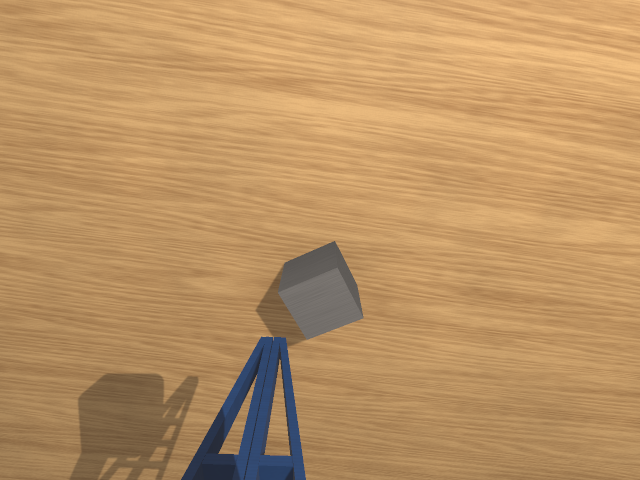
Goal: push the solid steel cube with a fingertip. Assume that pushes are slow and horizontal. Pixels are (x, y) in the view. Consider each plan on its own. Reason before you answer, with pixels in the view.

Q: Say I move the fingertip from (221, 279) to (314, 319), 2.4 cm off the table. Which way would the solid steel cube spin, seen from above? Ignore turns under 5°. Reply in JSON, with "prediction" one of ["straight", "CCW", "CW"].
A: Center of mass: (321, 288)
Looking along the push, its line passes 1.8 cm right of the center of mass.
Pushing on the right turns it counterclockwise.
Answer: {"prediction": "CCW"}

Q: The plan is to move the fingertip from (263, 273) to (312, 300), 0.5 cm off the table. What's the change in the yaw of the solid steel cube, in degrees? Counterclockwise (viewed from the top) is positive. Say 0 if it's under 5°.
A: Center of mass: (321, 288)
Looking along the push, its line passes 1.7 cm right of the center of mass.
Pushing on the right turns it counterclockwise.
Answer: 25
